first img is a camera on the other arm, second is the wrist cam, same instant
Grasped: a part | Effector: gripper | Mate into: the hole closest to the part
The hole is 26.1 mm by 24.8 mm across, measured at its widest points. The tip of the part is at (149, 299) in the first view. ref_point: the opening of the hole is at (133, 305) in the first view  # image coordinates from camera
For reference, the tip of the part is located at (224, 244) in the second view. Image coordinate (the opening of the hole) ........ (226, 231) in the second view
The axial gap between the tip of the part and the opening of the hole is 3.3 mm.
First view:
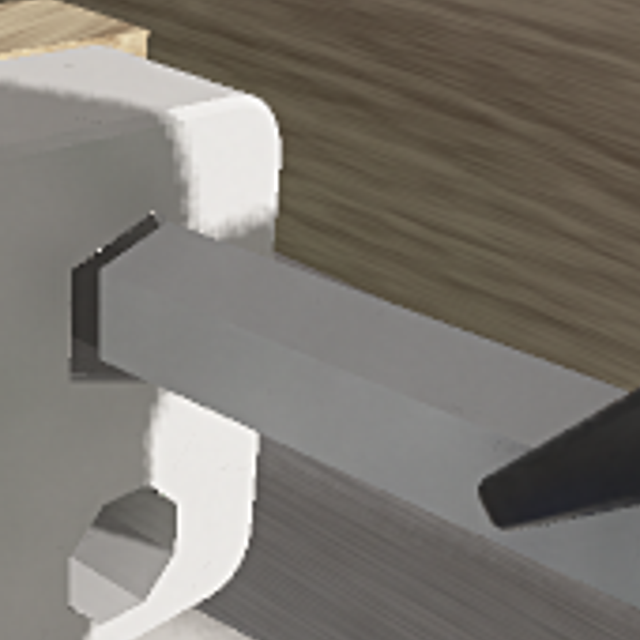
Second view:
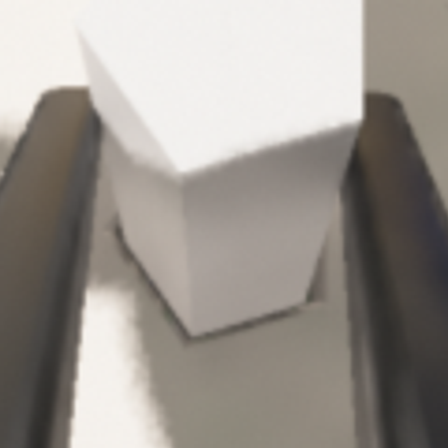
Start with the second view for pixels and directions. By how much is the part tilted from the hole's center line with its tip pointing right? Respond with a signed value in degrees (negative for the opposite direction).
-1.1
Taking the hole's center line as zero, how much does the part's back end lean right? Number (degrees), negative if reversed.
1.1
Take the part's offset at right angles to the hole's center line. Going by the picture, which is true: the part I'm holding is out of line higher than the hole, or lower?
lower
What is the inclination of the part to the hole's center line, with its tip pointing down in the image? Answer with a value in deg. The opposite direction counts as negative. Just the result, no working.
-2.7
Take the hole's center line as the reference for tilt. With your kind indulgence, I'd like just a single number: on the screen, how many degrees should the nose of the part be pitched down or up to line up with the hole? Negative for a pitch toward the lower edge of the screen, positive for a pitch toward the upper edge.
-2.7°
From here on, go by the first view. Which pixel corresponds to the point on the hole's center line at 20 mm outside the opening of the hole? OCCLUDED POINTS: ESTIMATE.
(231, 351)
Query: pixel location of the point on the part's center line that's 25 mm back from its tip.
(275, 351)
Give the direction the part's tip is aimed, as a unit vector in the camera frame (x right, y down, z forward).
[-0.77, -0.33, 0.55]
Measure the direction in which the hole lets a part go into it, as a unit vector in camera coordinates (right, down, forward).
[-0.78, -0.36, 0.51]
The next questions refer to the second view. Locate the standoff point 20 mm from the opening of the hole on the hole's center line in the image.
(224, 194)
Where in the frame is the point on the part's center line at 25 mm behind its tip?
(226, 208)
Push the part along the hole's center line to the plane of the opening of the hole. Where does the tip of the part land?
(225, 249)
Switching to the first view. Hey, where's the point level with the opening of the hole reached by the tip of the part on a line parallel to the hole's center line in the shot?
(134, 291)
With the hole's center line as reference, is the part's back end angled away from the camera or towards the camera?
Towards
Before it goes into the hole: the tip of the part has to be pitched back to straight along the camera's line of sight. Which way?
Toward the lens
